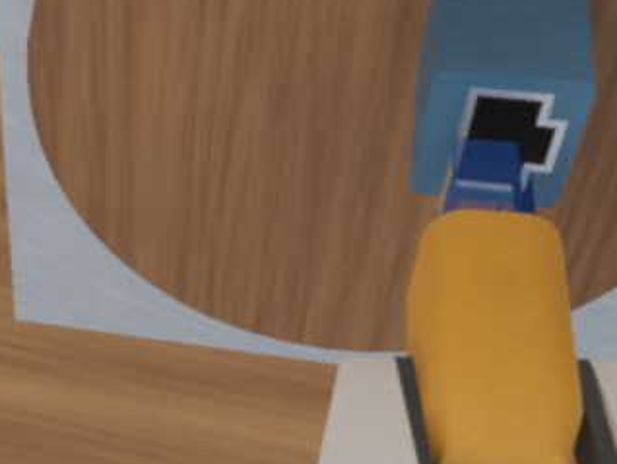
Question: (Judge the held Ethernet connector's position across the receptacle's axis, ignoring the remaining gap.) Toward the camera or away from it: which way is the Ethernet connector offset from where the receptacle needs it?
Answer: Away
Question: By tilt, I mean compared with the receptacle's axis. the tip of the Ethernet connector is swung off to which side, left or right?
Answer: left
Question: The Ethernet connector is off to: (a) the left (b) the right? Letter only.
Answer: a
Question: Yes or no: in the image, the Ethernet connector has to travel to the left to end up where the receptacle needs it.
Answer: No
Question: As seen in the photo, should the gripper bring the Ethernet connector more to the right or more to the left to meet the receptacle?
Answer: It should bring it more to the right.
